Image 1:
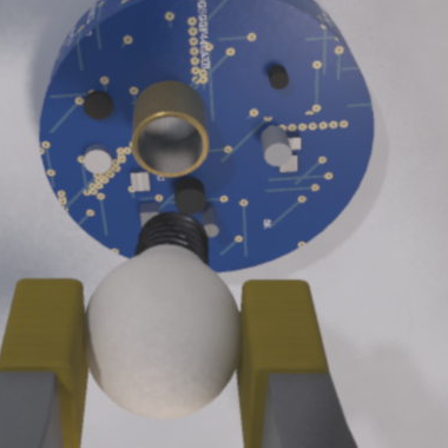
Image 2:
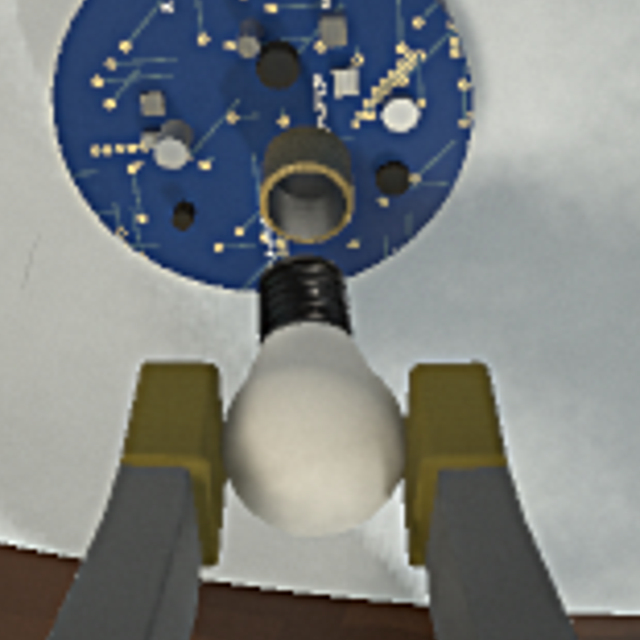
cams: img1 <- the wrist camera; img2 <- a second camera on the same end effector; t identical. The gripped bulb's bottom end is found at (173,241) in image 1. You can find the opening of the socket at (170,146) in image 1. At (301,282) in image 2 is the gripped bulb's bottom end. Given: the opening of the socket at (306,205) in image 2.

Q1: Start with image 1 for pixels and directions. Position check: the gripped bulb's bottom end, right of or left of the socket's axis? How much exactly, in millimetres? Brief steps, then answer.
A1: Leading end at (173,241), socket at (170,146)
Gap along the axis ≈ 28.6 mm
Pushed straight in, it lands at (172,160)
Its miss has a component of 1.8 px right
Scale that way ≈ 4.48 px/mm
Offset = 1.8 / 4.48 = 0.4 mm
Answer: Right, 0.4 mm
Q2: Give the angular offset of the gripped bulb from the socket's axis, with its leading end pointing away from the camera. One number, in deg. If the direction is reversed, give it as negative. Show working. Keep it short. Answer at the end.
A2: Leading end at (173,241)
30 mm back along its center line: (162,334)
If it were straight, that would be at (175,362)
The difference has a component of 25.4 px closer to the camera
At about 4.57 px/mm, that's 25.4 / 4.57 = 5.6 mm
Its tail end leans asin(5.6 / 30) = 11° that way, so its leading end points farther from the camera
Answer: 11
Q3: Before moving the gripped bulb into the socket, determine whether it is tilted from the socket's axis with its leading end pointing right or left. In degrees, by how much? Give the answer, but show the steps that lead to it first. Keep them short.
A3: Leading end at (173,241)
30 mm back along its center line: (162,334)
If it were straight, that would be at (175,362)
The difference has a component of 12.7 px left
At about 6.34 px/mm, that's 12.7 / 6.34 = 2.0 mm
Its tail end leans asin(2.0 / 30) = 4° that way, so its leading end points right
Answer: Right, 4°
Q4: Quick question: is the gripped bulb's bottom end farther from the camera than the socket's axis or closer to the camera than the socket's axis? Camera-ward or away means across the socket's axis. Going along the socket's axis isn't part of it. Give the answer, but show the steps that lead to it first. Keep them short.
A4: Image 1: leading end at (173,241), socket at (170,146)
Image 2: leading end at (301,282), socket at (306,205)
Let g be the gap along the axis, d the offset away from image 1's camera, and s the offset to the right in image 1
s ≈ 0.4 mm
In image 1 it looks 18.4 mm out along the axis: 0.53 g + 0.85 d = 18.4
In image 2 it looks 12.0 mm out along the axis: 0.53 g - 0.85 d + 0.03 s = 12.0
Solving: g = 28.7 mm, d = 3.8 mm
Answer: Farther
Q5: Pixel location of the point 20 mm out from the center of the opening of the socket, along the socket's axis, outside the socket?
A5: (170,199)
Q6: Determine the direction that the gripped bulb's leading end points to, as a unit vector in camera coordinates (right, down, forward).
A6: [0.08, -0.32, 0.94]
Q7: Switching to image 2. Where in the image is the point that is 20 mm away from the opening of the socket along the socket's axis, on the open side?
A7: (305,269)
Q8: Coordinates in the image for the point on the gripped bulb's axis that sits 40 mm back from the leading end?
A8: (319,510)
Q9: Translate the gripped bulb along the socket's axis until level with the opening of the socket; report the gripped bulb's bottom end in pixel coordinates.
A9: (303,187)
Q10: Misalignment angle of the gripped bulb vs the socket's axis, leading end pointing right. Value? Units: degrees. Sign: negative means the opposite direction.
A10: -4
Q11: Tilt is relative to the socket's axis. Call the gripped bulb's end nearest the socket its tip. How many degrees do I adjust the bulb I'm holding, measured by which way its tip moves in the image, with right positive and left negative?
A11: 4°
